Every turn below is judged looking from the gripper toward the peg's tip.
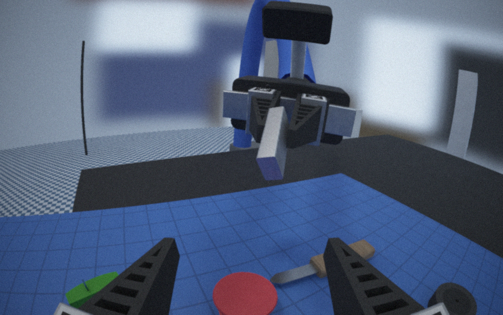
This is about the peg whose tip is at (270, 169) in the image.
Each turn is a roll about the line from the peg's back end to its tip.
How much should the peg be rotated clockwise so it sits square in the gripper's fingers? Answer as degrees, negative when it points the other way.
-18
